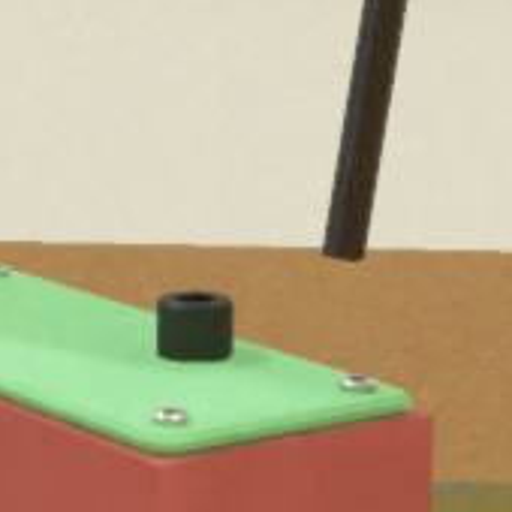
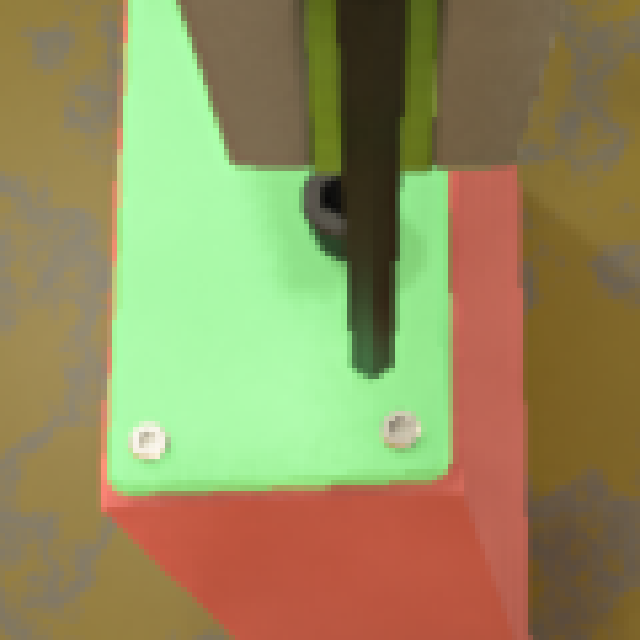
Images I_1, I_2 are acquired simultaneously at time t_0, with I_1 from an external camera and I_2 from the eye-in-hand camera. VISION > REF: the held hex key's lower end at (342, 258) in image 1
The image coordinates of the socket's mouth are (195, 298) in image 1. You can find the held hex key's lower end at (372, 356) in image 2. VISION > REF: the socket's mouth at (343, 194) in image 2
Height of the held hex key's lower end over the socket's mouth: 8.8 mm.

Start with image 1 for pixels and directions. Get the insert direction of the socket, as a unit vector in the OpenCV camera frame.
[0.01, 0.99, 0.17]
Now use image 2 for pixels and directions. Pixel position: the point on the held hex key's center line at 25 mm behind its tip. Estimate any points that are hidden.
(372, 262)
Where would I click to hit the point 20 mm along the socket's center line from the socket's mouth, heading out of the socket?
(310, 104)
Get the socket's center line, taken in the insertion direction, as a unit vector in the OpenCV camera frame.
[0.15, 0.28, 0.95]
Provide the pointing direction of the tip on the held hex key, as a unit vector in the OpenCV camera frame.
[0.00, 0.25, 0.97]
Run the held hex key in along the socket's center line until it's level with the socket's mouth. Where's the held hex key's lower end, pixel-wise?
(384, 387)
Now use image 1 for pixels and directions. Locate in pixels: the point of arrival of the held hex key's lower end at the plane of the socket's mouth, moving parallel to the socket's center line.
(341, 327)
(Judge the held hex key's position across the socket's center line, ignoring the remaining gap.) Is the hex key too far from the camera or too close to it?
Too close to the camera, by 15.2 mm.
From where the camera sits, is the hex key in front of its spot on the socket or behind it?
in front
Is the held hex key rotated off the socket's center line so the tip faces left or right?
Left
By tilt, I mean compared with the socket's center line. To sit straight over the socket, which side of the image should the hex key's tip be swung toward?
Right
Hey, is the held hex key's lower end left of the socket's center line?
No
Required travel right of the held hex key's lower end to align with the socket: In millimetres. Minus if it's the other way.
-18.5
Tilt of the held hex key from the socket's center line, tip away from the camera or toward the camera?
Toward
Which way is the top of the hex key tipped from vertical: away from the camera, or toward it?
away
